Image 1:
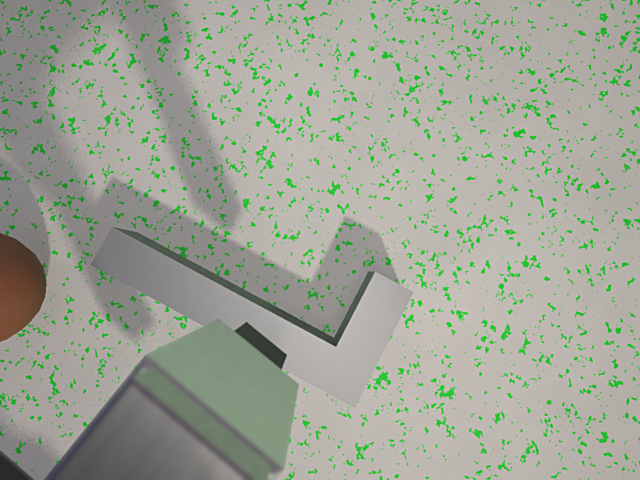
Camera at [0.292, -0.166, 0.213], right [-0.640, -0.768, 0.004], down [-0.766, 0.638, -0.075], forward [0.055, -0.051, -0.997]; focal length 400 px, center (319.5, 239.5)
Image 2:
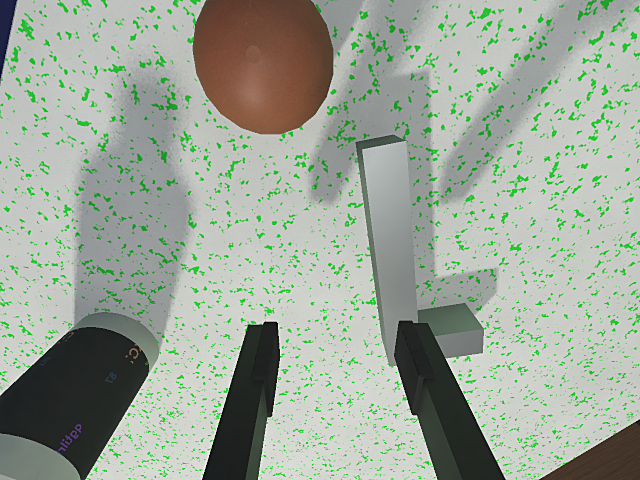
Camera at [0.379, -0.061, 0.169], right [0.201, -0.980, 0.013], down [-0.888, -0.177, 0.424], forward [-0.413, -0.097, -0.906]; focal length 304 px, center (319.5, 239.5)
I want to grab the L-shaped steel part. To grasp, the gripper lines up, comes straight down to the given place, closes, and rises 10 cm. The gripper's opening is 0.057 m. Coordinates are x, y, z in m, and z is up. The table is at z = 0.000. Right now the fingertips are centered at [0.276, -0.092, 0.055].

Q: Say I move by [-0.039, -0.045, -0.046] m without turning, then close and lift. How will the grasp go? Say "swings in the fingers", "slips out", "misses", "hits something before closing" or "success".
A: hits something before closing

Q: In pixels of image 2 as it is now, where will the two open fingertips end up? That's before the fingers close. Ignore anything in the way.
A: [343, 343] and [425, 342]

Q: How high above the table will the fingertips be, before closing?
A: 0.009 m
